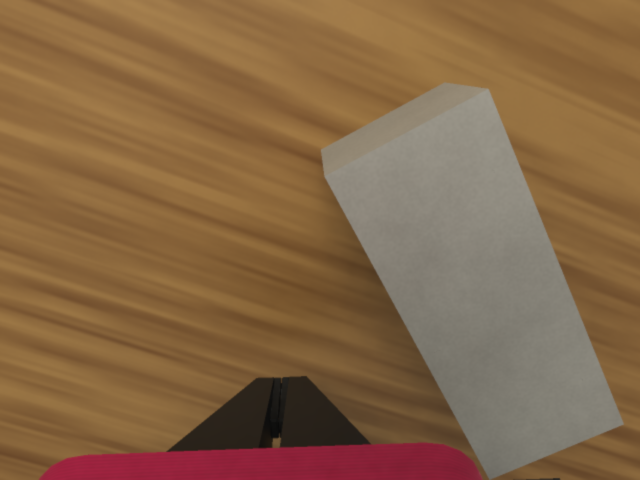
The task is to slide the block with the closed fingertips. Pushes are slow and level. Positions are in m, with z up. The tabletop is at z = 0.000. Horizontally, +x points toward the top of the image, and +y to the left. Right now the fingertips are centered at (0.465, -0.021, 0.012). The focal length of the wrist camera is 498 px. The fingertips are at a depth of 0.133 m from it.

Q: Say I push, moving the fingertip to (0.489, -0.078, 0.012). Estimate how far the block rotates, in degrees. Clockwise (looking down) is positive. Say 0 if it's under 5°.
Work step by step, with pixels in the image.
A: The push goes from (282, 385) to (505, 301).
In the image, it goes mostly right.
The center of mass is at (467, 282). Projected to the push's height, it's at (462, 275).
The push's line passes below the center of mass.
Pushing right, below the center of mass, turns it counterclockwise.
Answer: -42

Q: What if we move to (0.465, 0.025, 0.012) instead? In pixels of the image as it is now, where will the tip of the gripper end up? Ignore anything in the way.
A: (107, 387)

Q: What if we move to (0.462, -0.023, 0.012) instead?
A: (290, 392)

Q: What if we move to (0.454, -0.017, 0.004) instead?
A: (271, 401)

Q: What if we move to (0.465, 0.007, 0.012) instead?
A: (177, 386)

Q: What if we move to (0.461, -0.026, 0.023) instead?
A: (299, 424)
